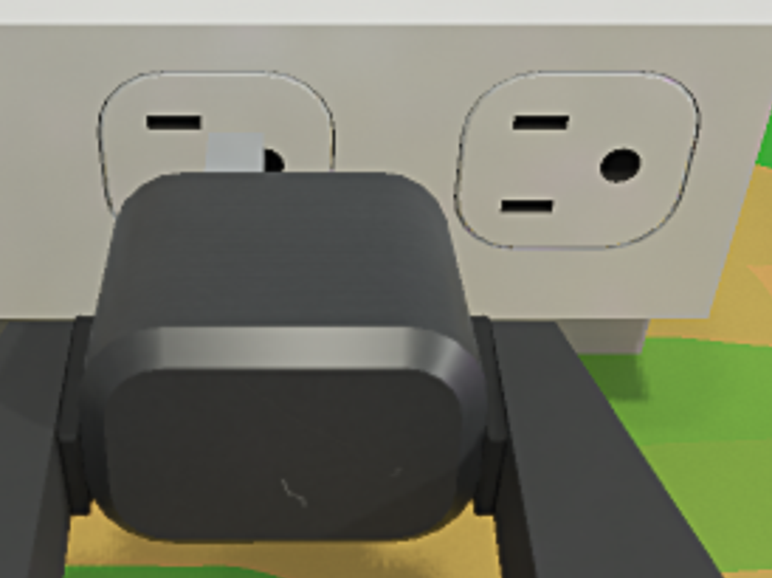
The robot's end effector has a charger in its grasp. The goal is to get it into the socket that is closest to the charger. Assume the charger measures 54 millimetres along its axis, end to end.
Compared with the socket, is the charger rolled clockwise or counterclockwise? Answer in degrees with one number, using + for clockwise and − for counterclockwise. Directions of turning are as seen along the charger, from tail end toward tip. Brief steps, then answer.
Across its tip, its midline runs from (211, 188) to (349, 187)
Matched to the socket, that would run from (211, 188) to (349, 187)
So it's rolled about 0°
Answer: 0

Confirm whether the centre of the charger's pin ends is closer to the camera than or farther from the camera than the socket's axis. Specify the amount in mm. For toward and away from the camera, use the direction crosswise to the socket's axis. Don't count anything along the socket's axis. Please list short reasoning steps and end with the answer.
Tip at (280, 188), socket at (217, 165)
Gap along the axis ≈ 11.1 mm
Pushed straight in, it lands at (280, 134)
Its miss has a component of 33.5 px closer to the camera
Scale that way ≈ 6.72 px/mm
Offset = 33.5 / 6.72 = 5.0 mm
Answer: 5.0 mm closer

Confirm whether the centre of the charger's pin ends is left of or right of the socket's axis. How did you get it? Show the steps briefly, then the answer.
Tip at (280, 188), socket at (217, 165)
Gap along the axis ≈ 11.1 mm
Pushed straight in, it lands at (280, 134)
Its miss has a component of 62.0 px right
Scale that way ≈ 7.97 px/mm
Offset = 62.0 / 7.97 = 7.8 mm
Answer: right

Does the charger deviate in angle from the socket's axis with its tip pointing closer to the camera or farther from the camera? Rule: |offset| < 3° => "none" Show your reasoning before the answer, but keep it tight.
Tip at (280, 188)
50 mm back along its center line: (282, 429)
If it were straight, that would be at (279, 510)
The difference has a component of 73.3 px closer to the camera
At about 7.45 px/mm, that's 73.3 / 7.45 = 9.8 mm
Its tail end leans asin(9.8 / 50) = 11° that way, so its tip points farther from the camera
Answer: farther

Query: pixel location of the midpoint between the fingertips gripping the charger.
(282, 354)

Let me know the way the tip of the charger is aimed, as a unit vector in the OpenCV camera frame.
[-0.01, -0.57, 0.82]

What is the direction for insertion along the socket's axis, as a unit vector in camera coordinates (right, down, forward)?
[0.00, -0.72, 0.69]

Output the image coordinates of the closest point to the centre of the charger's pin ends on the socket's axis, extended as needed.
(214, 219)
